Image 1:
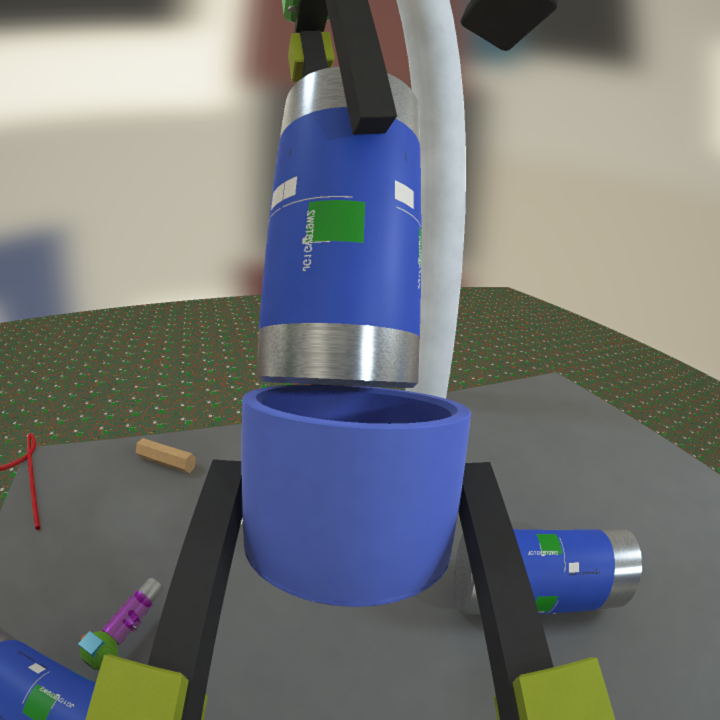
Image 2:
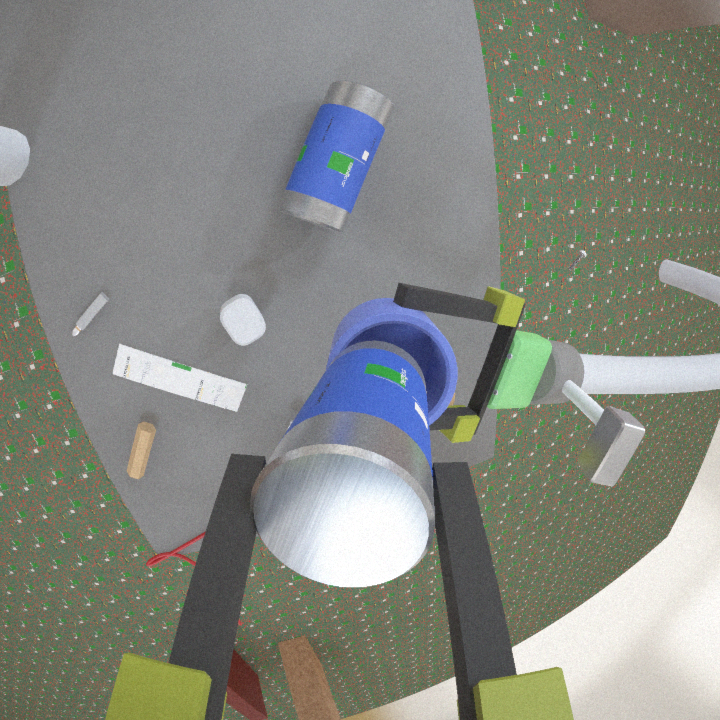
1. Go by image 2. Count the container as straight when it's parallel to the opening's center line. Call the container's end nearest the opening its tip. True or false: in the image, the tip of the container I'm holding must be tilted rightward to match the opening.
False

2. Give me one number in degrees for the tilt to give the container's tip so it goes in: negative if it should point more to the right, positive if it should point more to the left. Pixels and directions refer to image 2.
+7°

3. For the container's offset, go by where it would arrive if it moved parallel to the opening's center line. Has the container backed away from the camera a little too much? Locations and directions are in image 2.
Yes

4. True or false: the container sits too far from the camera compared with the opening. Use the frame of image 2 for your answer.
True

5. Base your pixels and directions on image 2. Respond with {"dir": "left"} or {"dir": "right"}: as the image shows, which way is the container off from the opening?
{"dir": "left"}

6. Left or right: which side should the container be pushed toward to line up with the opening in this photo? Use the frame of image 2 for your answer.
right

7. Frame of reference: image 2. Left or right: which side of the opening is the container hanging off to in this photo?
left

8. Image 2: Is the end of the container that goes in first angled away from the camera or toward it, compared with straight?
away

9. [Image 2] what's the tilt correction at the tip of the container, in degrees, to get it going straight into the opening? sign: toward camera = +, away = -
+2°
